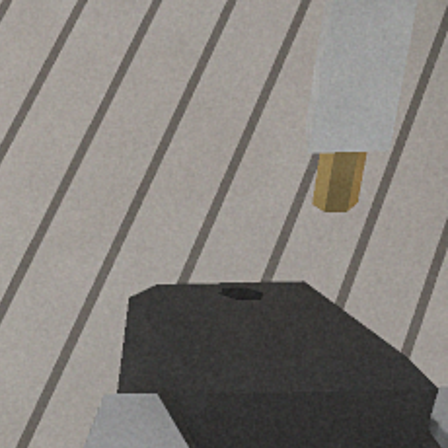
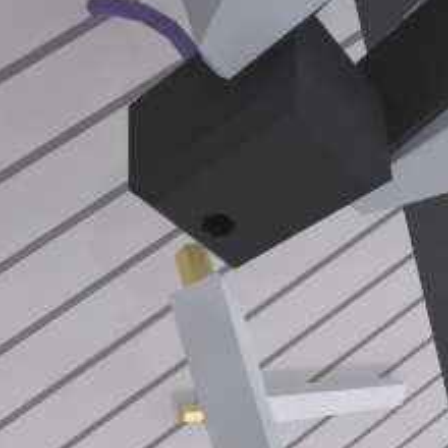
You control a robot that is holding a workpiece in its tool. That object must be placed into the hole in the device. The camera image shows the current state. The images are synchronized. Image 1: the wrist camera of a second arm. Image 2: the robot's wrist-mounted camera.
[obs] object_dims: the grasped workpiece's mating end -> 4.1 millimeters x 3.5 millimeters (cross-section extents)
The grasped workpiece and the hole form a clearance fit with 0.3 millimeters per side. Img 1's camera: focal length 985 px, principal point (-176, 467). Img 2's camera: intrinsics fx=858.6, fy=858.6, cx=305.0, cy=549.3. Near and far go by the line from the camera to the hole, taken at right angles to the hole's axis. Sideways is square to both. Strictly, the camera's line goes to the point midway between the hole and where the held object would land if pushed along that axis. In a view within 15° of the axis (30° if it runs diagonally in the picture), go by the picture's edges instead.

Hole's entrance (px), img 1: (241, 293)
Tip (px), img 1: (334, 204)
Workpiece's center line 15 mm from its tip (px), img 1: (361, 48)
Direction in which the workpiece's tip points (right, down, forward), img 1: [0.15, 0.78, 0.61]
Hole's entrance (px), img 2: (218, 226)
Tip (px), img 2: (191, 253)
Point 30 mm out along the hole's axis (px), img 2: (227, 432)
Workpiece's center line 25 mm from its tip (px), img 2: (244, 435)
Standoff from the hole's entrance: 9.5 mm
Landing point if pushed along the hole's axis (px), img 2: (189, 190)
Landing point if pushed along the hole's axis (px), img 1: (314, 296)

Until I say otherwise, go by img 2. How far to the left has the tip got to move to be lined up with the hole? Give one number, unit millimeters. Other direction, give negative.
-3.4

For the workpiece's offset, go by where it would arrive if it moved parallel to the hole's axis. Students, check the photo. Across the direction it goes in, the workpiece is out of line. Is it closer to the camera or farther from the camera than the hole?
Closer

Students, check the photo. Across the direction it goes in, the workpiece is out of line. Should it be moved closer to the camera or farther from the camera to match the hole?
Farther

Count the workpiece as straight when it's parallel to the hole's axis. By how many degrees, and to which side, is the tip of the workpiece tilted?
11.9° to the left

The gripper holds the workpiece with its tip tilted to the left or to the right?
The tip is tilted to the left.

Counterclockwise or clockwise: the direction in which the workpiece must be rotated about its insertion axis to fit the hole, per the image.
counterclockwise

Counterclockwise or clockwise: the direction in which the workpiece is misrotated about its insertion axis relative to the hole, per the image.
clockwise

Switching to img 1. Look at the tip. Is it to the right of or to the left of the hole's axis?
Right
